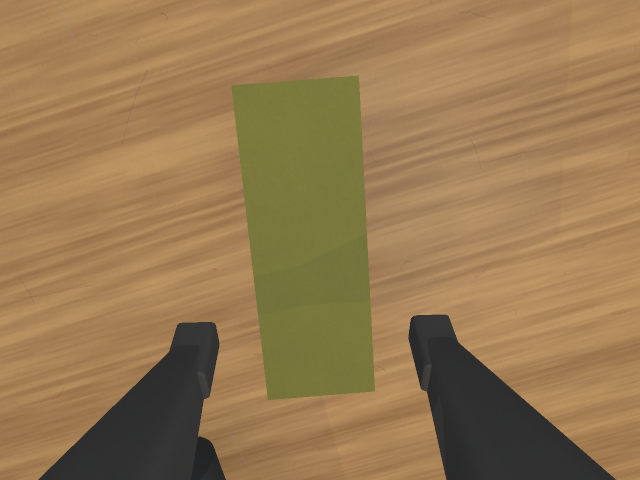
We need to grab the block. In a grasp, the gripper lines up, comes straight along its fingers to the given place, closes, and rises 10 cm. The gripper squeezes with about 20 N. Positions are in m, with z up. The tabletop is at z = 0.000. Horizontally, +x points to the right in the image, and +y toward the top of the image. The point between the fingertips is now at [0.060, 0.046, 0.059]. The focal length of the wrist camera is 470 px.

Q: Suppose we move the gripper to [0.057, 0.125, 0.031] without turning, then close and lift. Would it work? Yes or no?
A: No

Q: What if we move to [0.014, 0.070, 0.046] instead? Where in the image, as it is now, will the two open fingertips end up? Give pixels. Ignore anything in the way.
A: [53, 232] and [236, 227]

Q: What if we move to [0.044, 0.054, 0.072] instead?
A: [135, 329] and [354, 322]

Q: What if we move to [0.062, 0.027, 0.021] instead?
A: [249, 334] and [390, 330]
